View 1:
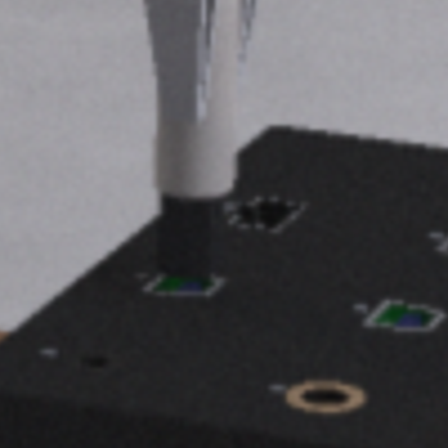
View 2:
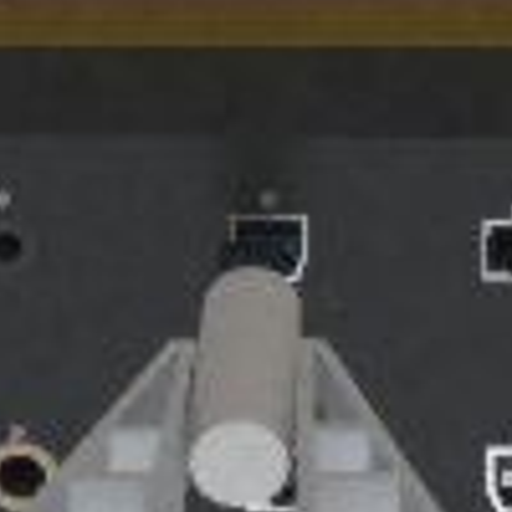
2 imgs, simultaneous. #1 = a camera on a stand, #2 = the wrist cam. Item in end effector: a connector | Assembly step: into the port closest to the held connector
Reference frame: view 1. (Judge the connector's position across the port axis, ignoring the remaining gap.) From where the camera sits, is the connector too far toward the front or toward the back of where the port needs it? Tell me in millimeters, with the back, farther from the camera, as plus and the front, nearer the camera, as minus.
-1.9 mm
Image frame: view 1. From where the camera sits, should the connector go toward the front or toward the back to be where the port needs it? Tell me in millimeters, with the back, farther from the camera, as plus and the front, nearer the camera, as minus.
+1.9 mm
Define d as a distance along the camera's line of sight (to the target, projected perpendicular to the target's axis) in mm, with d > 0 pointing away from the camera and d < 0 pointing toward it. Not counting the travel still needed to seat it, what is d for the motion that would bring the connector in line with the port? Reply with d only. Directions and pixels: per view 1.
1.9
